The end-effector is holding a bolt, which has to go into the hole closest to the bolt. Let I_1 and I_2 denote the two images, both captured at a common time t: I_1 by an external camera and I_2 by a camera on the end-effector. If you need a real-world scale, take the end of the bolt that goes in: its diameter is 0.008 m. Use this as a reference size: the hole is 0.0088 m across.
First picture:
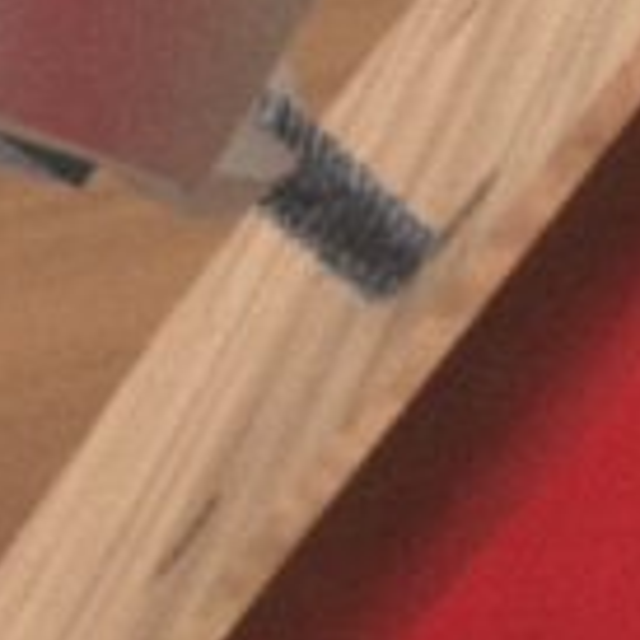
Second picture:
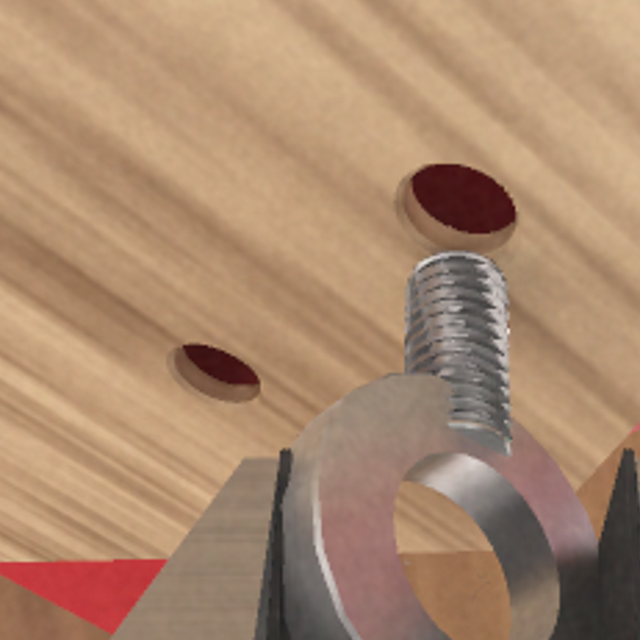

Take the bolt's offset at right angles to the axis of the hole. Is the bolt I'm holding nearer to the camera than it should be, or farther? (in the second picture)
It's farther than it should be.

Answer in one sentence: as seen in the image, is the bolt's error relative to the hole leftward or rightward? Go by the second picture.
Its error is rightward.

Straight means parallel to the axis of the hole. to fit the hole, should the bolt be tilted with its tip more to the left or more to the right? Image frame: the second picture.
right

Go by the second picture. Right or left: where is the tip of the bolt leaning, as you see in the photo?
left
